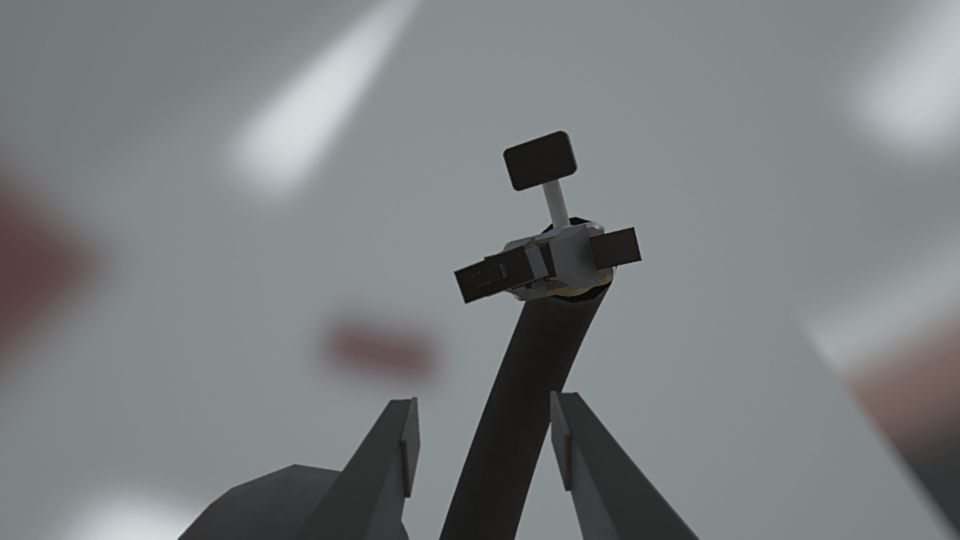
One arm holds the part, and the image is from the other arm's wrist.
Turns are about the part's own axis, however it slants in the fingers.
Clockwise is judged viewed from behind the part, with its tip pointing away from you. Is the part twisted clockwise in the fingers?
Yes
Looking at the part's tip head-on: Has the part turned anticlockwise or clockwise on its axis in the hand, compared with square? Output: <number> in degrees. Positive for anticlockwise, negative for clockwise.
8
